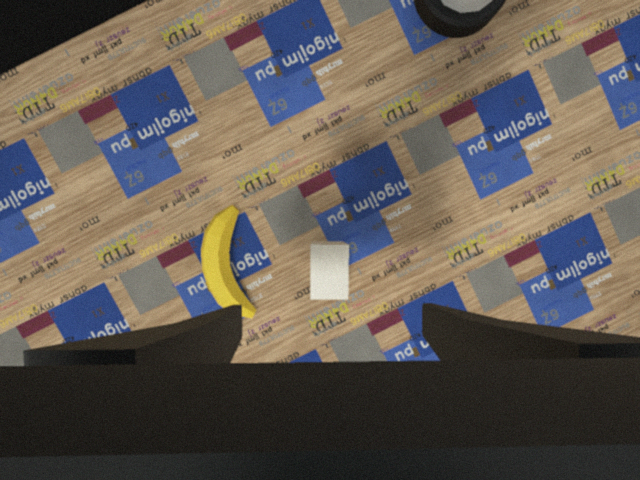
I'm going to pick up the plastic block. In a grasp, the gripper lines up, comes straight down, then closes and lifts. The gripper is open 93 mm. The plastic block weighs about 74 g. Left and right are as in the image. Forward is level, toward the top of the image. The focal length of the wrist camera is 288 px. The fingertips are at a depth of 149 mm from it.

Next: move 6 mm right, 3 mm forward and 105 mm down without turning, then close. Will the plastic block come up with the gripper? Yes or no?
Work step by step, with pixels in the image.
Open fingertips: (278, 276) and (384, 275)
Their height above the table: 52 mm
Way in: clear.
Between the pads: nothing. They close 2 mm short of it.
Answer: No
